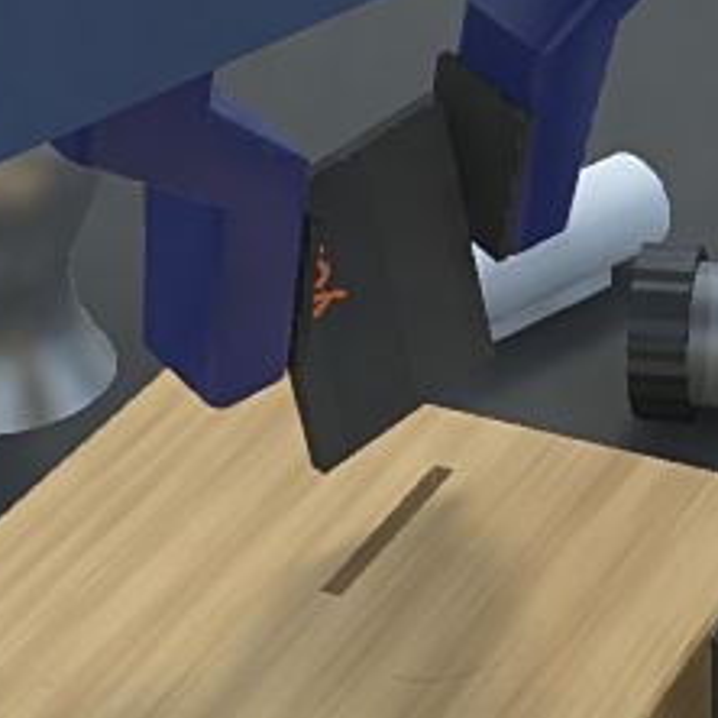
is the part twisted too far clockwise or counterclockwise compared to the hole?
clockwise
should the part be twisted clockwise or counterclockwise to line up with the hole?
counterclockwise
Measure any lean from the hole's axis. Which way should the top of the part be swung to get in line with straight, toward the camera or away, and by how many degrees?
Away from the camera, 4°
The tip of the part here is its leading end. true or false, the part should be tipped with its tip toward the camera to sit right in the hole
true
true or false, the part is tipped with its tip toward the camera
false
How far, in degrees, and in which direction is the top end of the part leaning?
7° to the left
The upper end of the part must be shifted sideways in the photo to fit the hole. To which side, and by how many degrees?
Right, 7°
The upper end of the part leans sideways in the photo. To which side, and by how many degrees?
Left, 7°
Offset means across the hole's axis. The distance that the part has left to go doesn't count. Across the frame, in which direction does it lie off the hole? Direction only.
right
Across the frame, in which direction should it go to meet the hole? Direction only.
left
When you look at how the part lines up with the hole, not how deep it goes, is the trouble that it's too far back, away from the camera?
Yes
